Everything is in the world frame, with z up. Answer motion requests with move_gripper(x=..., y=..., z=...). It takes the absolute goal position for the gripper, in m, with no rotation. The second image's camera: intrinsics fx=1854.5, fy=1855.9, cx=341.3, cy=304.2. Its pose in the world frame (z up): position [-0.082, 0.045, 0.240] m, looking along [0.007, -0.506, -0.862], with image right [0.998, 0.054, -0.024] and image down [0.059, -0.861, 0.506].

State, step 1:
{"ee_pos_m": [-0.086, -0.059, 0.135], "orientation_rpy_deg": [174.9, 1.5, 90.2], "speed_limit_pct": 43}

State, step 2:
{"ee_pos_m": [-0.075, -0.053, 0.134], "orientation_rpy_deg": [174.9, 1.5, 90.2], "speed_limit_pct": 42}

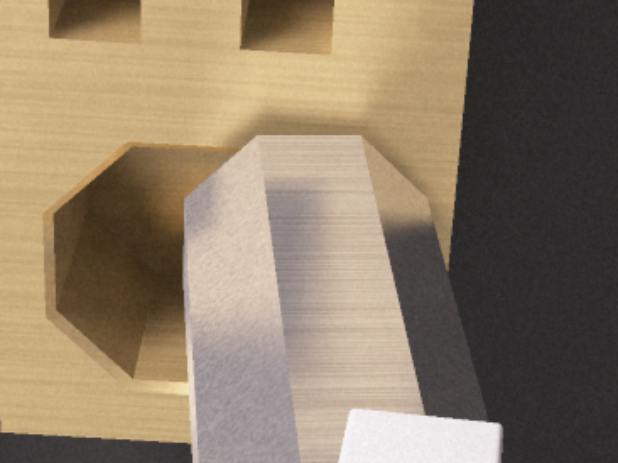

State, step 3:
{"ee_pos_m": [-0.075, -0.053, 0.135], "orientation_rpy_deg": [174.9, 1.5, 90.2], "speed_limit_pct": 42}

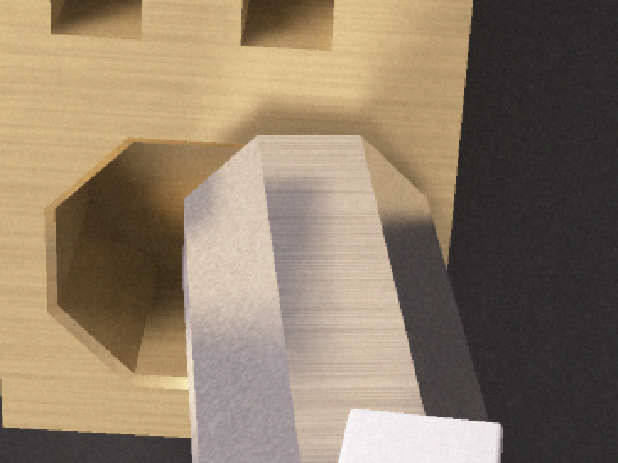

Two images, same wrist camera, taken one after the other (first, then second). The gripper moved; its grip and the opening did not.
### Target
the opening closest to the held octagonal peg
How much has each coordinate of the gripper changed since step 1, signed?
[0.011, 0.006, 0.000]
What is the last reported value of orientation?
[174.9, 1.5, 90.2]
